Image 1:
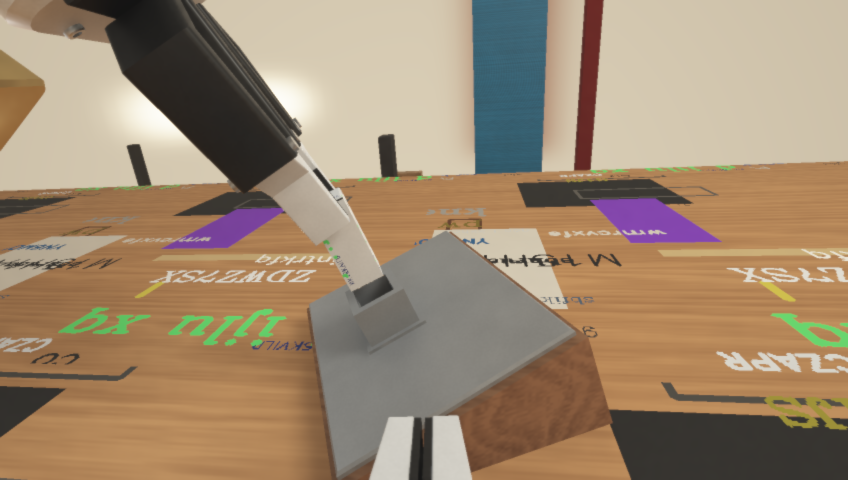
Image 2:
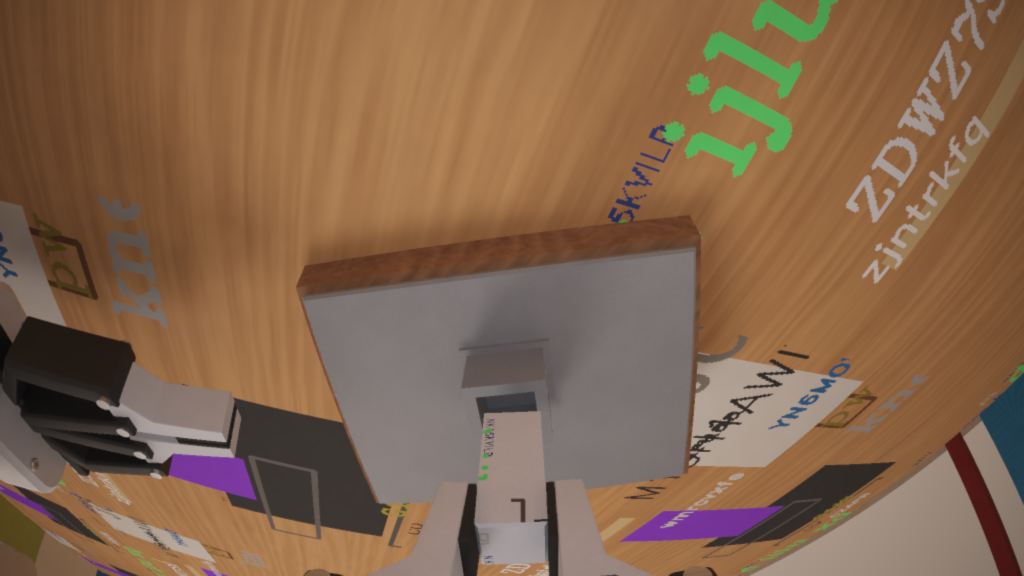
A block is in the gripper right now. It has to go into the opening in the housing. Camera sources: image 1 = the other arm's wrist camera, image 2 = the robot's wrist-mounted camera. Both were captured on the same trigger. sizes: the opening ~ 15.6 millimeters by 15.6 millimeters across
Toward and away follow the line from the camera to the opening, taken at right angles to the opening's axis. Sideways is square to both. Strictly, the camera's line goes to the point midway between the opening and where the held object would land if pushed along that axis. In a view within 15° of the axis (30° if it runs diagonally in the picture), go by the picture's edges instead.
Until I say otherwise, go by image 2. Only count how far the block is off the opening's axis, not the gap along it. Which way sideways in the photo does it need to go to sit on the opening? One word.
left

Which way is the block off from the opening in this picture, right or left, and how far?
Right, 1.3 mm

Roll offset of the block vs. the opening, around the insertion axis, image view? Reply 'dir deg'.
cw 5

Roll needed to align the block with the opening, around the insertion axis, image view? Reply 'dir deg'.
ccw 5

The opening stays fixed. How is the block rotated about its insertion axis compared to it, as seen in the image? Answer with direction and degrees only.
clockwise 5 degrees
